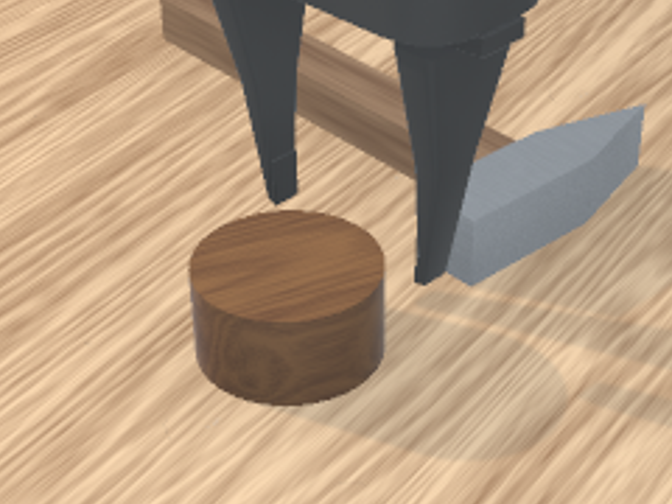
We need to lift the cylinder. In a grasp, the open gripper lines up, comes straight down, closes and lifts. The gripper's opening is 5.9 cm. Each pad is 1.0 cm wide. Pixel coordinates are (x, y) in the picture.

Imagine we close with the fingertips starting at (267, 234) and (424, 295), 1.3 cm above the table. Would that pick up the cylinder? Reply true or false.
false
